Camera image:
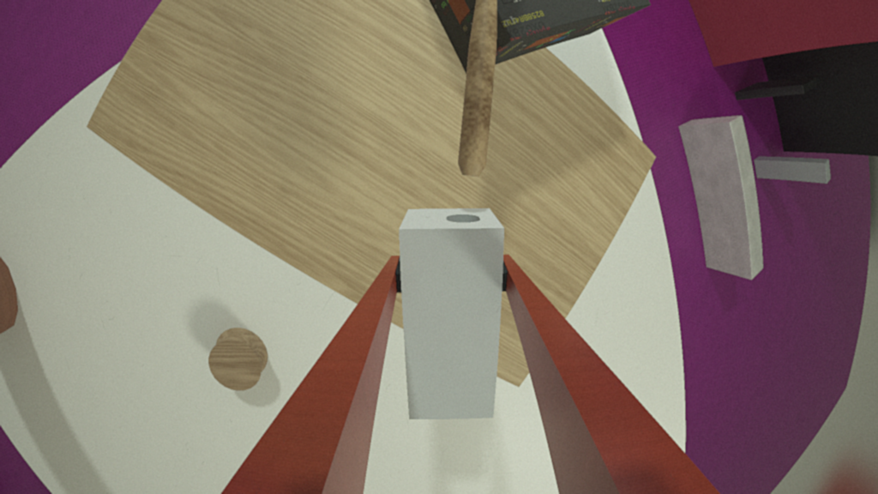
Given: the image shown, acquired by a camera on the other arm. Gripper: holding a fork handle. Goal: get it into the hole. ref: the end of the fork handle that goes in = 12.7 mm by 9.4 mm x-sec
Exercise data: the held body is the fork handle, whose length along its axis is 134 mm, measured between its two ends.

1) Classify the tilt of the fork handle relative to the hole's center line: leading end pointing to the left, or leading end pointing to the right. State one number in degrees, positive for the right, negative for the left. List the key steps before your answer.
Leading end at x=470, y=175
50 mm back along its center line: x=482, y=42
If it were straight, that would be at x=468, y=36
The difference has a component of 14.3 px to the right
At about 2.82 px/mm, that's 14.3 / 2.82 = 5.1 mm
Its rear end leans asin(5.1 / 50) = 6° that way, so its leading end points to the left
Answer: -6
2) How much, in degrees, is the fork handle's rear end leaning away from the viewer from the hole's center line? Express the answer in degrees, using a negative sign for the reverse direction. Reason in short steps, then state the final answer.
If it were straight, the fork handle would be seen about 85° from end-on
It's seen about 92° from end-on
Its rear end leans 92 - 85 = 7° away from the viewer, so its leading end points toward the viewer
Answer: +7
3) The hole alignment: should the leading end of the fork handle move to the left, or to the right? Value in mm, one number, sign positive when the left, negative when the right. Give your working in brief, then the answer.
Leading end at x=470, y=175, hole at x=463, y=218
Gap along the axis ≈ 14.2 mm
Pushed straight in, it lands at x=470, y=215
Its miss has a component of 7.3 px to the right
Scale that way ≈ 2.86 px/mm
Offset = 7.3 / 2.86 = 2.6 mm
Answer: +2.6
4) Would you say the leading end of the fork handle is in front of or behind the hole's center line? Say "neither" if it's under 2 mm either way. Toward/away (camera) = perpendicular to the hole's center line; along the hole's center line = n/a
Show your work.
Leading end at x=470, y=175, hole at x=463, y=218
Gap along the axis ≈ 14.2 mm
Pushed straight in, it lands at x=470, y=215
Its miss has a component of 2.6 px away from the viewer
Scale that way ≈ 0.54 px/mm
Offset = 2.6 / 0.54 = 4.8 mm
Answer: behind
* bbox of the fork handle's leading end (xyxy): [462, 175, 479, 176]
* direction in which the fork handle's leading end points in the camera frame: [-0.10, 0.98, 0.16]
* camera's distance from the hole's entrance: 13.2 cm
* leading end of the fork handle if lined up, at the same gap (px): x=463, y=177
